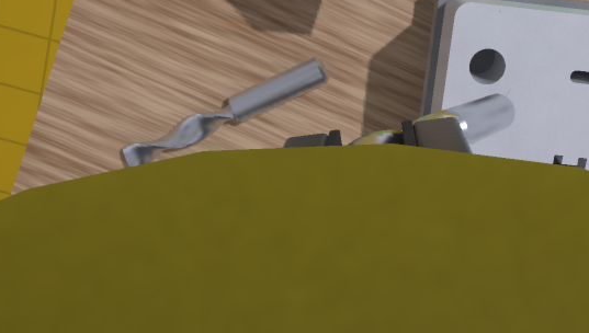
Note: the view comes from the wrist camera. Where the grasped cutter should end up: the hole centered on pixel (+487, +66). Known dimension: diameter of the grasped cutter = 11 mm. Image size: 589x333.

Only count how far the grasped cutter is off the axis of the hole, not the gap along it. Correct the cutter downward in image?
No
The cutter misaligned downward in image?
Yes
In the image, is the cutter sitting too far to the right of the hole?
Yes
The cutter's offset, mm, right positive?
1.8 mm
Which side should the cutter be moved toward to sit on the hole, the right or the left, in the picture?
left
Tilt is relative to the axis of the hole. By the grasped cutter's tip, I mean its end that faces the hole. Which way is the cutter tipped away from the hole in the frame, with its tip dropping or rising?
dropping
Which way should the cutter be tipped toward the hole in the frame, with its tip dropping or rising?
rising
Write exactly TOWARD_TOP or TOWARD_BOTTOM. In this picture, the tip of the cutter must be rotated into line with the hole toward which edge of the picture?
TOWARD_TOP
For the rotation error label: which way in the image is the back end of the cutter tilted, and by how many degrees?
Left, 29°
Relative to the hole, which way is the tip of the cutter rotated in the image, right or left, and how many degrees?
Right, 29 degrees
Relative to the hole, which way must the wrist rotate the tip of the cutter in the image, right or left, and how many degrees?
Left, 29 degrees
